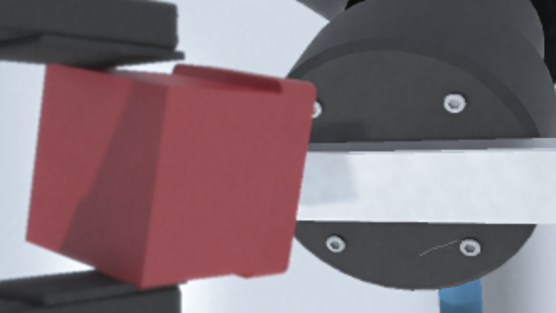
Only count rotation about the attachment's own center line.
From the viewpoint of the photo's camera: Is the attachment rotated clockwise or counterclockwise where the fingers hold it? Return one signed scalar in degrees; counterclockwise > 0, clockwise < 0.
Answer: -12
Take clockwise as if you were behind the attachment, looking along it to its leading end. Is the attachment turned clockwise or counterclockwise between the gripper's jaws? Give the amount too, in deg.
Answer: Clockwise, 12 degrees
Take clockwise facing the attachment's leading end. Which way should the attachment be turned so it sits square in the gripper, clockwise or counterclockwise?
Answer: Clockwise
